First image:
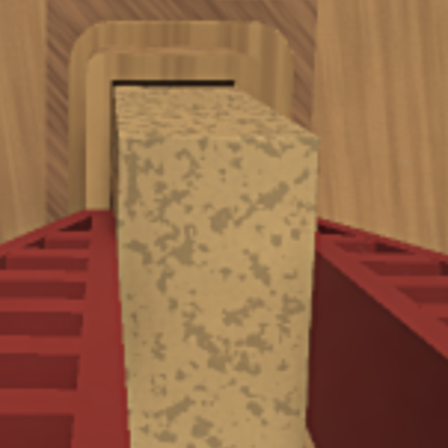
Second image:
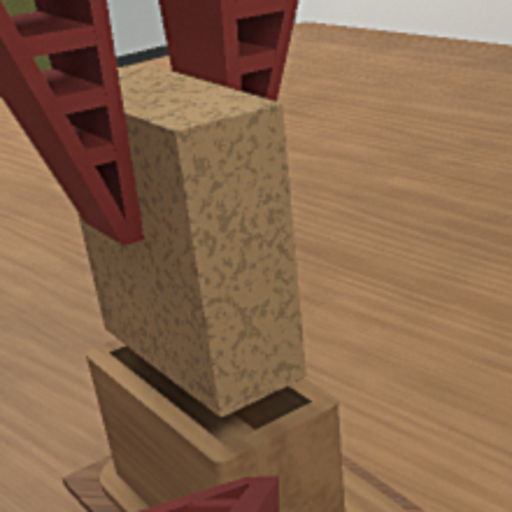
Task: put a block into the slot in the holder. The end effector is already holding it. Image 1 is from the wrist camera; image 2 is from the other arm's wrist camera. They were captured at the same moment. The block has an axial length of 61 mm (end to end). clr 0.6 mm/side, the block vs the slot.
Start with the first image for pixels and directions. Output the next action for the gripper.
It's lined up and straight, so push it straight in.
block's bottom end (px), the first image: [171, 225]
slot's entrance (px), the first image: [170, 216]
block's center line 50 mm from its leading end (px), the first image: [201, 325]
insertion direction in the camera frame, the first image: [0.02, -0.15, 0.99]
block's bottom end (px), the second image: [200, 352]
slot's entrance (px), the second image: [204, 375]
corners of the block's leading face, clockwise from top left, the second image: [105, 329], [183, 300], [306, 377], [221, 418]
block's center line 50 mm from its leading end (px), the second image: [165, 144]
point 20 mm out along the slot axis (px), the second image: [192, 302]
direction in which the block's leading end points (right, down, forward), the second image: [0.05, 0.83, 0.55]
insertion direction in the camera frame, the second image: [0.05, 0.83, 0.56]
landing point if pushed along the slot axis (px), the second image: [204, 376]
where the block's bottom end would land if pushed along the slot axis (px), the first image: [168, 216]
